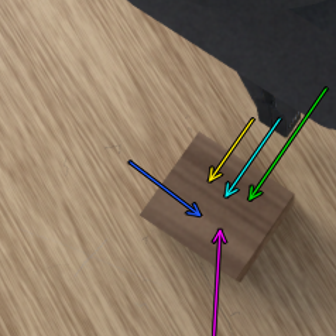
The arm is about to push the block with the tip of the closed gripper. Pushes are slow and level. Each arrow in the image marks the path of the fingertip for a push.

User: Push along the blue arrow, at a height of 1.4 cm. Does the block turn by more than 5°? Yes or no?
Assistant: Yes
